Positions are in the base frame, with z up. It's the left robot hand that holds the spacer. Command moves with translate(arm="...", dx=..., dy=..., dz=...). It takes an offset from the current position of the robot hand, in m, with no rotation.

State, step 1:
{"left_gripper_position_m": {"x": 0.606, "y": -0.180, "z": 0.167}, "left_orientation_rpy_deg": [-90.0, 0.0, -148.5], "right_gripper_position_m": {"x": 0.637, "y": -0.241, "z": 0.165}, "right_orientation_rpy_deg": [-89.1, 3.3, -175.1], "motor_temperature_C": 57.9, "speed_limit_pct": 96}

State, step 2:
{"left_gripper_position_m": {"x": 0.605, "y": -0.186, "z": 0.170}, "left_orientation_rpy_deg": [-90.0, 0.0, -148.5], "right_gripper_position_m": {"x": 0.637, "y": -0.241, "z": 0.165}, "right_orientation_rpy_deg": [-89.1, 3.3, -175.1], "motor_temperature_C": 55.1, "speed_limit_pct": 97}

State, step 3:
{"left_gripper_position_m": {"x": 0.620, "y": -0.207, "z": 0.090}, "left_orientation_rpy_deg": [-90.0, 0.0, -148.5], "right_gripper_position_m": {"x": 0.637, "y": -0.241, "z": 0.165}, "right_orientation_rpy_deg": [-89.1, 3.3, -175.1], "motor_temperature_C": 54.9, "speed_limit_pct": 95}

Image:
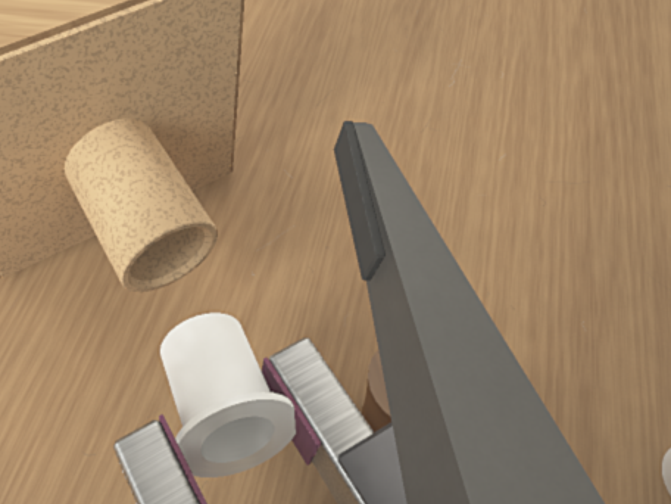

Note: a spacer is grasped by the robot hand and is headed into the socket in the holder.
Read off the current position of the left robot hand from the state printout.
{"x": 0.620, "y": -0.207, "z": 0.090}
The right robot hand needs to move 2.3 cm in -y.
translate(arm="right", dx=0.000, dy=-0.023, dz=0.000)
